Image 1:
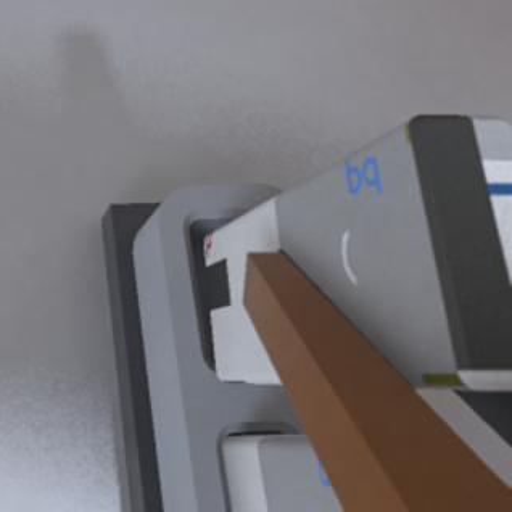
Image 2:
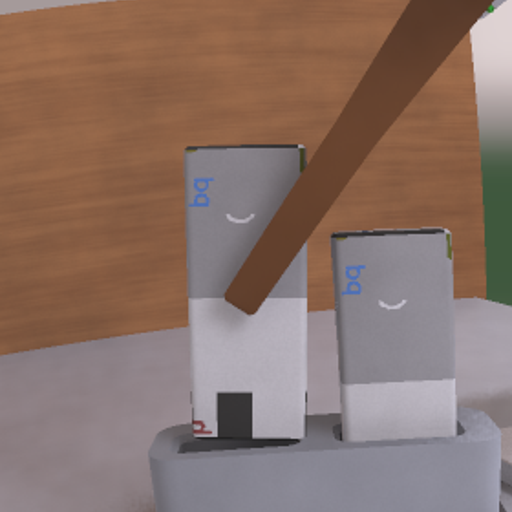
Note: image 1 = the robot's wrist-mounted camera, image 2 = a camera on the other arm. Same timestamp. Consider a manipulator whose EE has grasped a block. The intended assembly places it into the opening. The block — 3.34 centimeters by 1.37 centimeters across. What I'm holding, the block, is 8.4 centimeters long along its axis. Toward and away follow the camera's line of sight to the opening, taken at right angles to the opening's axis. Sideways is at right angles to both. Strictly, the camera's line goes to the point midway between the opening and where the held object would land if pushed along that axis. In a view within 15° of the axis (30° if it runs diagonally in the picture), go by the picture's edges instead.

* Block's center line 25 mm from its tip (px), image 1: (283,294)
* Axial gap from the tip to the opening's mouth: 1.3 mm
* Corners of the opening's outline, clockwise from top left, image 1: (189,217), (251,215), (280,364), (212,367)
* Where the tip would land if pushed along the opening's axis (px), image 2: (250,438)
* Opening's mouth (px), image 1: (232,288)
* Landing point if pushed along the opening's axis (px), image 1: (236,307)

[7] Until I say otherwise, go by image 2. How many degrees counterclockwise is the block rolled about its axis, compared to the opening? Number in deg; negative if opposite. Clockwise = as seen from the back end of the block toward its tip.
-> -2.4
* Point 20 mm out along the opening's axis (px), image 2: (229,374)
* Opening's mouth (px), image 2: (235,439)
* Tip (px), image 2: (250,434)

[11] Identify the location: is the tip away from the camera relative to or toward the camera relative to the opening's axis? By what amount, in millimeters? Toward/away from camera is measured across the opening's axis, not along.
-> 0.4 mm toward

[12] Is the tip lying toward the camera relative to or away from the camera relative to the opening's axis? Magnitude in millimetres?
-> 0.4 mm toward
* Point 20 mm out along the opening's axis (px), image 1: (265,269)

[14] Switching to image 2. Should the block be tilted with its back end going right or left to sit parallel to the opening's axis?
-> Left

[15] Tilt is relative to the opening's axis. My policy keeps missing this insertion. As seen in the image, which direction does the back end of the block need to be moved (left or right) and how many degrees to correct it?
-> Left, 4.3 degrees
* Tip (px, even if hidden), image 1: (238,306)
